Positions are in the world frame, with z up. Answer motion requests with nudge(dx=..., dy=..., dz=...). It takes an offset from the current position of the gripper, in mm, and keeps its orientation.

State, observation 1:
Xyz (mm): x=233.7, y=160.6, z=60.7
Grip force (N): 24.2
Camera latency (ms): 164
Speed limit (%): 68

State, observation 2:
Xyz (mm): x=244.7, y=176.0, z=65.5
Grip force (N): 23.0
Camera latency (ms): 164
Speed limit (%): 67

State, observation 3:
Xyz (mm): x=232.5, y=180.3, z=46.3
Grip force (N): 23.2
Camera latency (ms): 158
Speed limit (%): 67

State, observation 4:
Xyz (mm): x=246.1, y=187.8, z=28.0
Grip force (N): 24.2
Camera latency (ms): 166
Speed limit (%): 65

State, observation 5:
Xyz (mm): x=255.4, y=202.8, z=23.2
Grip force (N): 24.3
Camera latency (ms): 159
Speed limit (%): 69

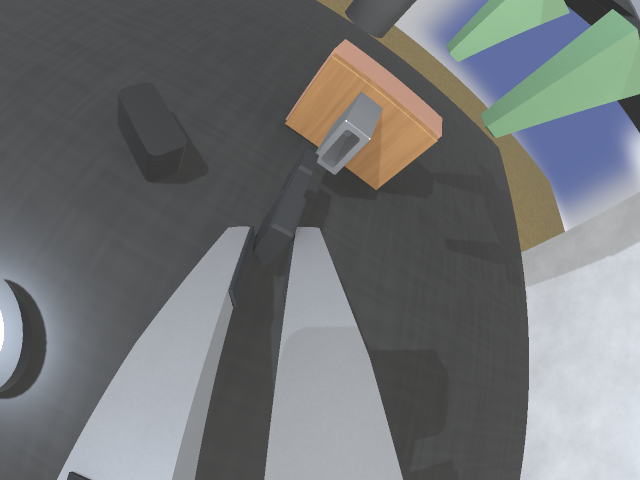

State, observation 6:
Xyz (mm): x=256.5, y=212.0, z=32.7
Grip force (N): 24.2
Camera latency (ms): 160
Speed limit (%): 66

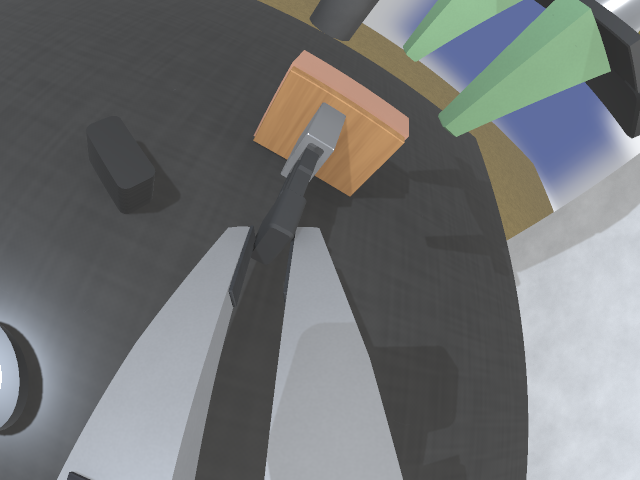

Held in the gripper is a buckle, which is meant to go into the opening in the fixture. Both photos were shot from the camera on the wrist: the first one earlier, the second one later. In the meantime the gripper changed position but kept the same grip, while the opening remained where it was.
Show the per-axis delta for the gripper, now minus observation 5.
x=1.1, y=9.2, z=9.5

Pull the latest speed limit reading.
66%
